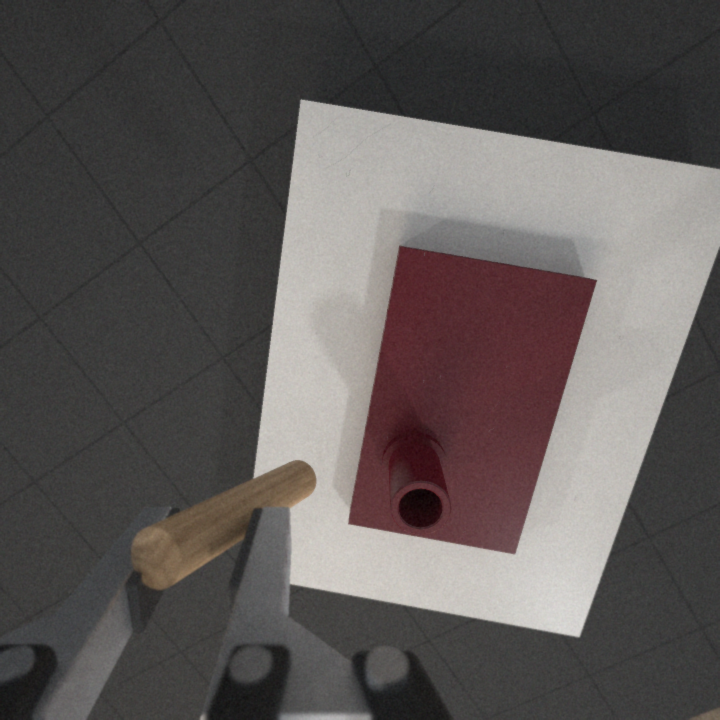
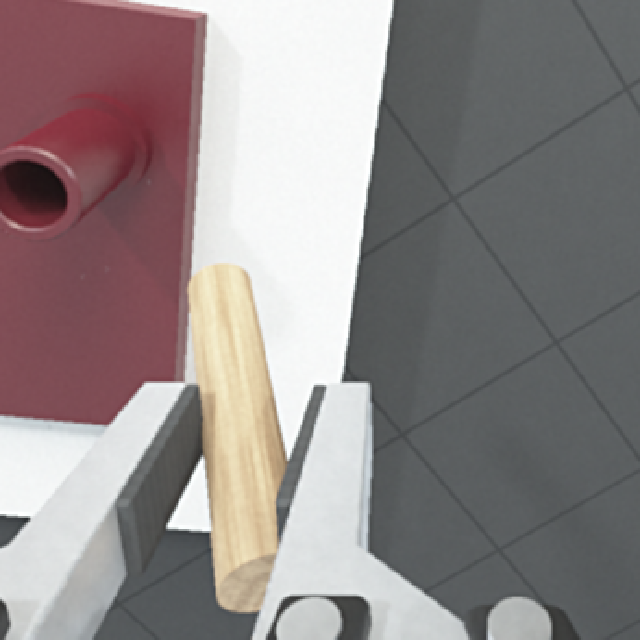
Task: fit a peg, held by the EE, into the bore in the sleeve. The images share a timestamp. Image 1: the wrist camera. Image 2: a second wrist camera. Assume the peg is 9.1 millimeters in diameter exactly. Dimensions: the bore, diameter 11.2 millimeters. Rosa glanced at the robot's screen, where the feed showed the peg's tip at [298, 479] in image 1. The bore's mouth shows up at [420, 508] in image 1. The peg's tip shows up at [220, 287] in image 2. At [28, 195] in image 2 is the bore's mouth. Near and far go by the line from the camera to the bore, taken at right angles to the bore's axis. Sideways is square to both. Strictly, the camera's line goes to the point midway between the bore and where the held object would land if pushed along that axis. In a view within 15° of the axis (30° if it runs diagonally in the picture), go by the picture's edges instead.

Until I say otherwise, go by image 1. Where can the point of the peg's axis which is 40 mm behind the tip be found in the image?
[185, 541]
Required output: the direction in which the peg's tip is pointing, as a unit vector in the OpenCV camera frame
[0.35, -0.01, 0.94]
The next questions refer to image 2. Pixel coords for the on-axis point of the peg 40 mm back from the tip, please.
[255, 523]
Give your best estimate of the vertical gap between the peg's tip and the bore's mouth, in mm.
8.4 mm
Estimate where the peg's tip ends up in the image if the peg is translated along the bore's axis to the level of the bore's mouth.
[233, 262]
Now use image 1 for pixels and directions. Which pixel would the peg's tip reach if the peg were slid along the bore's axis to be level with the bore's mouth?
[304, 462]
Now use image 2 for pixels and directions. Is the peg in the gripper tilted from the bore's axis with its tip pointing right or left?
Left
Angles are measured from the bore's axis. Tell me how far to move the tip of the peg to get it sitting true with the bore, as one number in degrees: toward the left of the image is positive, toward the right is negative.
-21.8°
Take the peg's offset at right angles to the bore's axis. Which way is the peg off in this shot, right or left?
It's off to the right.
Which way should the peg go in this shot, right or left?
It should go left.
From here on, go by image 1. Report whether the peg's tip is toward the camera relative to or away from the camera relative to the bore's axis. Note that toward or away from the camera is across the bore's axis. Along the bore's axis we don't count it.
Toward
